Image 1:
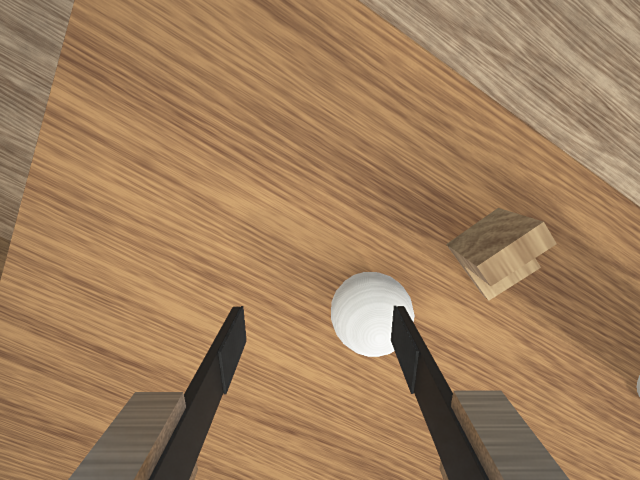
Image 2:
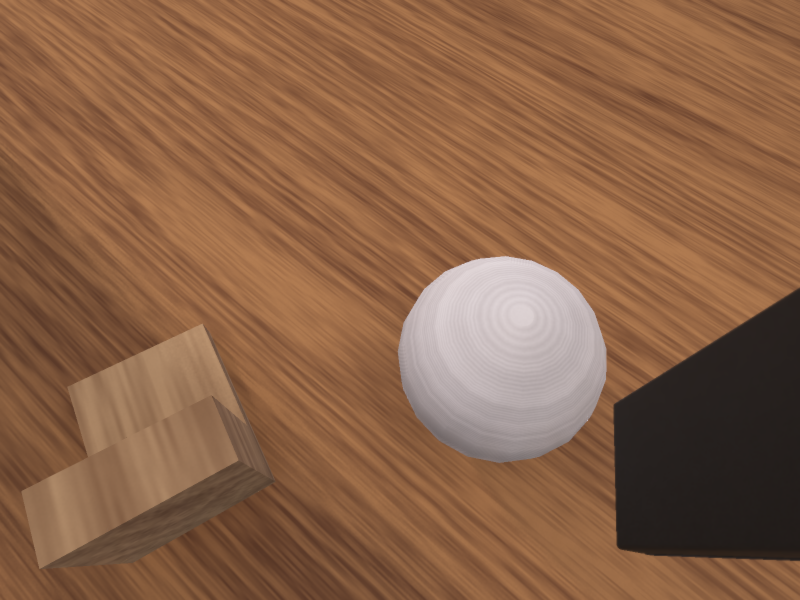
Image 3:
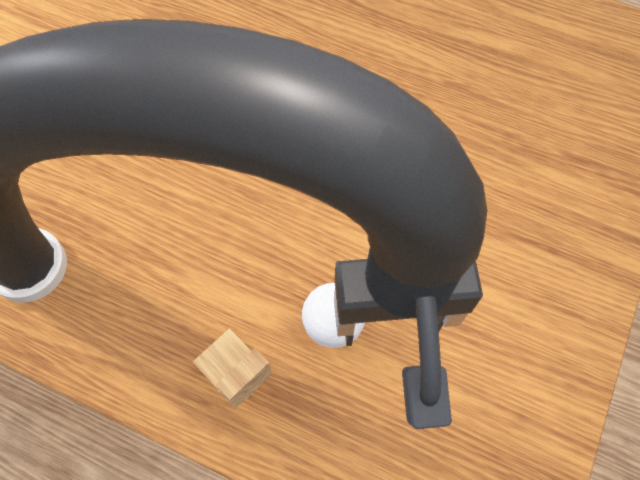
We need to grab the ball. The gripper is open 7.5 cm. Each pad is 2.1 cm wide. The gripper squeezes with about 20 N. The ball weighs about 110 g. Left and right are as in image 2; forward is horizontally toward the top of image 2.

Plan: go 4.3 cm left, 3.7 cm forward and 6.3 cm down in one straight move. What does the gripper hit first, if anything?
Nothing
